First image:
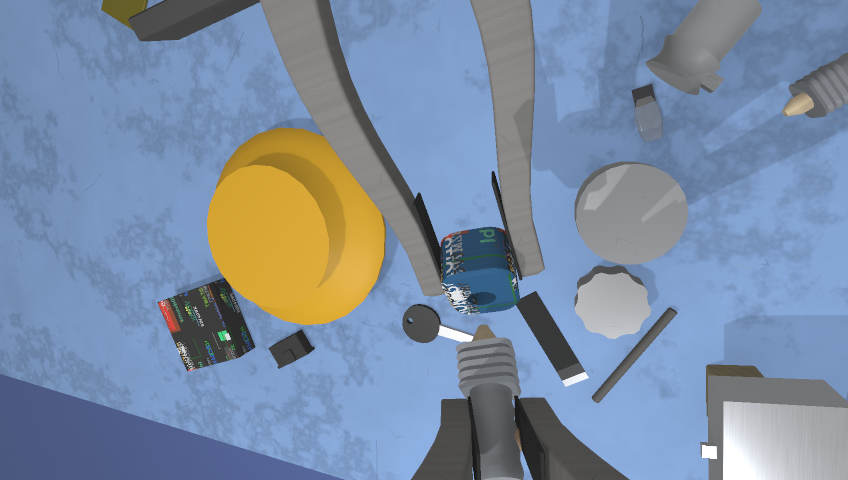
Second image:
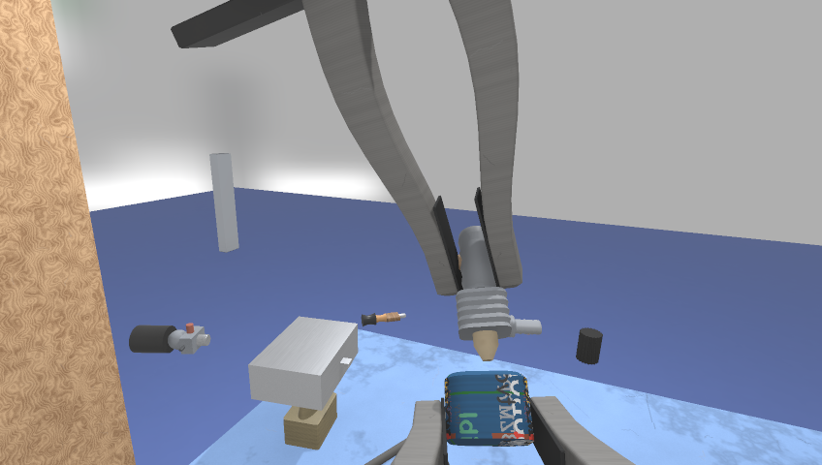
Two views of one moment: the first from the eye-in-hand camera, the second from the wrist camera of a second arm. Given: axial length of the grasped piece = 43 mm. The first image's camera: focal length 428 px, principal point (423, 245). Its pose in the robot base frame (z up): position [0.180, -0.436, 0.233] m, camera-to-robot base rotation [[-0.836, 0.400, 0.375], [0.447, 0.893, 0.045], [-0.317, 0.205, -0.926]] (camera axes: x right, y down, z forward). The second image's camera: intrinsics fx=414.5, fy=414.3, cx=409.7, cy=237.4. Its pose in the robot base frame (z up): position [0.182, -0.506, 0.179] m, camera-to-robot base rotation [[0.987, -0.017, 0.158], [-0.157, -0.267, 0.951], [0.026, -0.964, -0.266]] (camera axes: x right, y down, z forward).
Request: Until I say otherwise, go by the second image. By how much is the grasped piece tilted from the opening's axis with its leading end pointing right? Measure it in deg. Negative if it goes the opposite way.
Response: 2

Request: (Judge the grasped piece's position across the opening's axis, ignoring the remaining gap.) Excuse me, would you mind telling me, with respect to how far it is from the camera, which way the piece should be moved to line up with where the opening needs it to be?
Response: Nearer the camera

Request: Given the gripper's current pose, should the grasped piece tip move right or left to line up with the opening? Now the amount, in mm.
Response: Left, 1 mm

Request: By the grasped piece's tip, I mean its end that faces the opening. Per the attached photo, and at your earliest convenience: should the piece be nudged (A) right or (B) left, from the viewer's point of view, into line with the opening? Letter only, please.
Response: B

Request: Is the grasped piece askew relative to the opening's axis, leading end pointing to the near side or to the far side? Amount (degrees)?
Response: Far side, 3 deg

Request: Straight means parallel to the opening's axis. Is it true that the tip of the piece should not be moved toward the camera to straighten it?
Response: No

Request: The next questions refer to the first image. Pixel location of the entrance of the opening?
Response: (481, 299)

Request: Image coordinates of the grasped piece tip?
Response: (483, 326)

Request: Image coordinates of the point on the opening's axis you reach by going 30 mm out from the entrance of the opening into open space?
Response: (490, 397)

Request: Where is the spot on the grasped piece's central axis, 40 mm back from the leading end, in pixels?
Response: (499, 468)

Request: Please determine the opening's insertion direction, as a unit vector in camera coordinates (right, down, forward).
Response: [0.00, -0.82, 0.57]

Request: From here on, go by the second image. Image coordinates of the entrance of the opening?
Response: (486, 382)

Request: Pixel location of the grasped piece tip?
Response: (487, 360)

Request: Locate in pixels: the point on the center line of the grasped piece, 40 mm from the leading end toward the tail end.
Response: (475, 244)

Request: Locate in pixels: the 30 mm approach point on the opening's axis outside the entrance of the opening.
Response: (479, 286)

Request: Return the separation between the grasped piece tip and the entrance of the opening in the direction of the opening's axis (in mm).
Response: 7 mm

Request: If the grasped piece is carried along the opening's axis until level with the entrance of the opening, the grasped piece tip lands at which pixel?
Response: (489, 385)

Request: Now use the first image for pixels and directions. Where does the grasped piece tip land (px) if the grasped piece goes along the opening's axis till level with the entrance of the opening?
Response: (481, 305)

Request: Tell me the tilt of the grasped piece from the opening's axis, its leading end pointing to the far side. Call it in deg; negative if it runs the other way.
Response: 3

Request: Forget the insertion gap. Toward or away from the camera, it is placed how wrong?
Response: Too far away from the camera
